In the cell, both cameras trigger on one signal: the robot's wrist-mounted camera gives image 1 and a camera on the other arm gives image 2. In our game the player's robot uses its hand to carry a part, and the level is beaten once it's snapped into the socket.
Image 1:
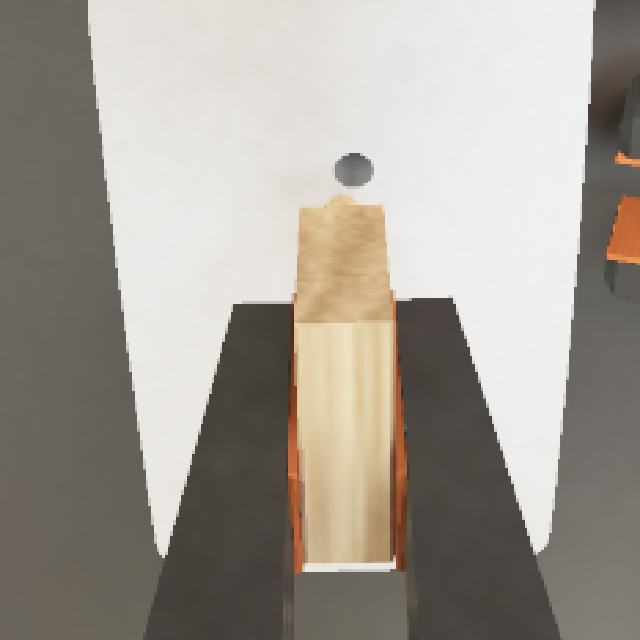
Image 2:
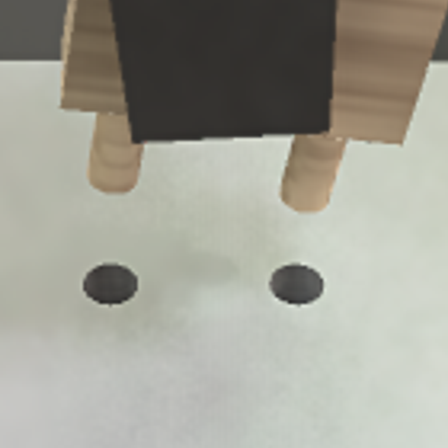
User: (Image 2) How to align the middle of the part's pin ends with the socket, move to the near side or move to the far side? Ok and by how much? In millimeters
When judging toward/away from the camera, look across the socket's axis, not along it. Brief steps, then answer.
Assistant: Image 2: tip at (207, 190), socket at (203, 284)
Image 1: tip at (343, 272), socket at (354, 227)
Let g be the gap along the axis, d the offset away from image 2's camera, and s the offset to the right in image 2
s ≈ 0.0 mm
In image 2 it looks 7.8 mm out along the axis: 0.67 g + 0.74 d = 7.8
In image 1 it looks -1.5 mm across the axis (right is positive): -1.0 d + 0.08 s = -1.5
Solving: g = 10.0 mm, d = 1.5 mm
Answer: 1.5 mm to the near side
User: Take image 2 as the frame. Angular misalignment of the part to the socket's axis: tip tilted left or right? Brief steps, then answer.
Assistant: Tip at (207, 190)
10 mm back along its center line: (228, 102)
If it were straight, that would be at (211, 101)
The difference has a component of 16.9 px right
At about 12.56 px/mm, that's 16.9 / 12.56 = 1.3 mm
Its tail end leans asin(1.3 / 10) = 7° that way, so its tip points left
Answer: left
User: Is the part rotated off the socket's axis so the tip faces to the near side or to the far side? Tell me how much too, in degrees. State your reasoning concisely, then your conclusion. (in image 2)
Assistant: Tip at (207, 190)
10 mm back along its center line: (228, 102)
If it were straight, that would be at (211, 101)
The difference has a component of 0.9 px to the far side
At about 8.35 px/mm, that's 0.9 / 8.35 = 0.1 mm
Its tail end leans asin(0.1 / 10) = 1° that way, so its tip points to the near side
Answer: 1 deg to the near side
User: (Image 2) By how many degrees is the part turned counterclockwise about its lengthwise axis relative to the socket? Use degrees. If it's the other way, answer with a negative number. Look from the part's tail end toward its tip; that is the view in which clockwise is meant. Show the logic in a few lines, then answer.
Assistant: Across its tip, its midline runs from (86, 178) to (326, 202)
Matched to the socket, that would run from (86, 178) to (326, 202)
So it's rolled about 0°
Answer: 0
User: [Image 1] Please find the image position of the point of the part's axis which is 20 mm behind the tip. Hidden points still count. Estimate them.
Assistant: (345, 358)
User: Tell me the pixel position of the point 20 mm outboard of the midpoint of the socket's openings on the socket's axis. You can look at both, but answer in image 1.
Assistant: (358, 323)
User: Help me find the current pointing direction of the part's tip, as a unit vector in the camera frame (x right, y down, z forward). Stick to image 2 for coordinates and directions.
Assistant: [-0.14, 0.69, 0.71]
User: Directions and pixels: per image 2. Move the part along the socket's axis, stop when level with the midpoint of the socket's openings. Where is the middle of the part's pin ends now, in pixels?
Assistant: (203, 271)
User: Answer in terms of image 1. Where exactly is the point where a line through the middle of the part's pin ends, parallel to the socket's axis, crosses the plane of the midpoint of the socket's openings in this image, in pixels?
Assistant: (342, 227)
